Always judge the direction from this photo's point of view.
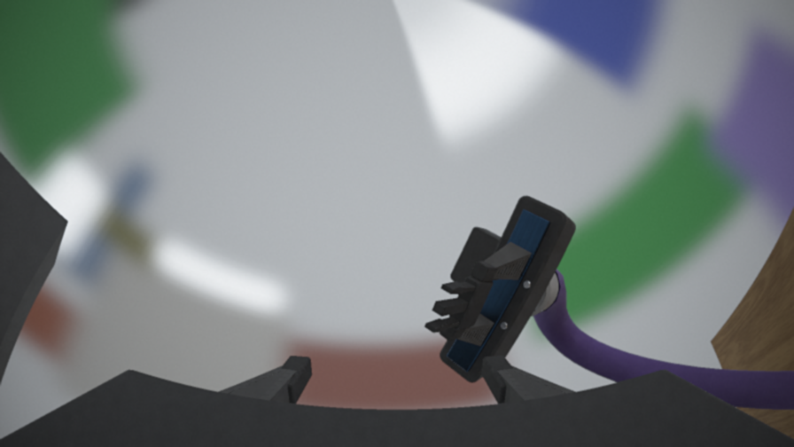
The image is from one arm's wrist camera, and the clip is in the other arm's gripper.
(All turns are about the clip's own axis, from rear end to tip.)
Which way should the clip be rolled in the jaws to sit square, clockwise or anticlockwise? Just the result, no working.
clockwise
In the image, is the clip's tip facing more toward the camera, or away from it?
toward
